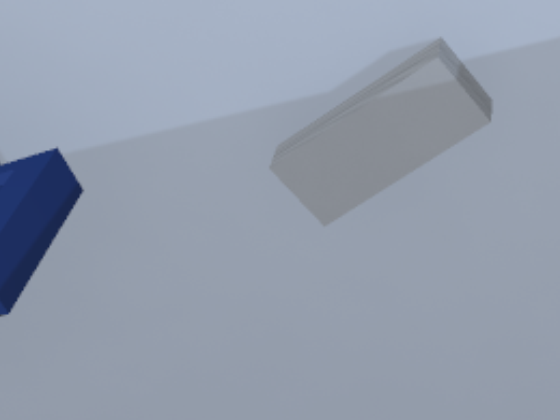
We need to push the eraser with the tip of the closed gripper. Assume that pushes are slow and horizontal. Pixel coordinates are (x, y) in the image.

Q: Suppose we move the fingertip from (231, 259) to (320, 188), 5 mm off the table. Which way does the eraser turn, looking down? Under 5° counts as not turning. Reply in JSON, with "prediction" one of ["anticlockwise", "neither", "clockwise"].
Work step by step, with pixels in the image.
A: In the image, it goes mostly right.
The center of mass is at (381, 134).
The push's line passes through the center of mass.
Pushing right, through the center of mass, slides it with almost no turn.
Answer: {"prediction": "neither"}
